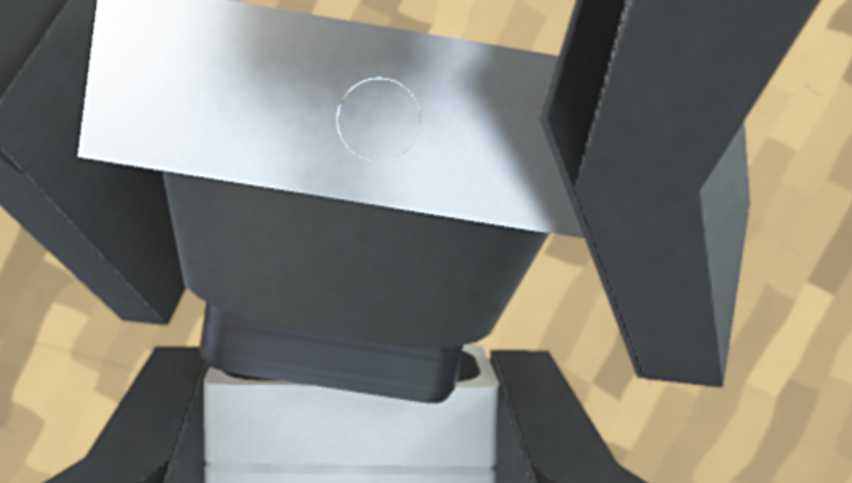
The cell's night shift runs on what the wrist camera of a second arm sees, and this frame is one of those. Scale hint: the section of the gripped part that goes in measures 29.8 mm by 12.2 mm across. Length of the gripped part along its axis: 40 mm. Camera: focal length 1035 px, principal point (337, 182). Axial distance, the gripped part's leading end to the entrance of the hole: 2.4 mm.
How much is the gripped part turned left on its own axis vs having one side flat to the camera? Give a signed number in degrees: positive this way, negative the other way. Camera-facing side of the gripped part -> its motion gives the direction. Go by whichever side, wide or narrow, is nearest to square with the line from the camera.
-3
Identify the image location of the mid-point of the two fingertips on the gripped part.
(402, 267)
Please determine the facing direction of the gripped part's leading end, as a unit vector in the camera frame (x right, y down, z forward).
[-0.16, 0.98, 0.14]
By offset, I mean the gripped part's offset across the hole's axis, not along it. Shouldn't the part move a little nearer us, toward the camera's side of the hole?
No
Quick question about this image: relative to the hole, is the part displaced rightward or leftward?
It's displaced leftward.
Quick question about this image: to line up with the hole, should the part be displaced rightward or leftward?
It should be displaced rightward.
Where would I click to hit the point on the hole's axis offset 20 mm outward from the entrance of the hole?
(352, 208)
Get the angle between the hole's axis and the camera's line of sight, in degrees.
72°
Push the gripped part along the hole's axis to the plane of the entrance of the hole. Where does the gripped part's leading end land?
(325, 390)
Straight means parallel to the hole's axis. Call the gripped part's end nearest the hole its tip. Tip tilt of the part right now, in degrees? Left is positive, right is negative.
+9°
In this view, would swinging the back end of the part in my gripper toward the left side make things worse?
No
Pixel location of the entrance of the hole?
(351, 362)
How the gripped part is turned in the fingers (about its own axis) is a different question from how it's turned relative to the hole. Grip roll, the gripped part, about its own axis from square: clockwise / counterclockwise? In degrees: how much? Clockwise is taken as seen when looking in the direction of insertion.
Counterclockwise, 31°
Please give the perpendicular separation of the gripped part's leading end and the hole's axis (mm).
11 mm
